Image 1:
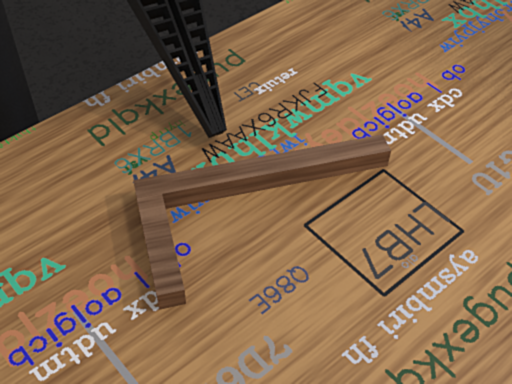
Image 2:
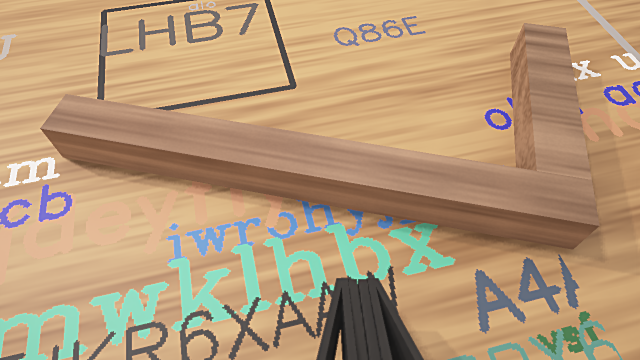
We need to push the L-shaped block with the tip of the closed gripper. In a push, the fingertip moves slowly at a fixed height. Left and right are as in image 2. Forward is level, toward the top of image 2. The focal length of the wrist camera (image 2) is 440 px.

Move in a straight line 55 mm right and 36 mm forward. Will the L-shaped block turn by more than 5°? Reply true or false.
true

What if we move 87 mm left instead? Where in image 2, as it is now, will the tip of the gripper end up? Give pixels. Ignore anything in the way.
[19, 298]
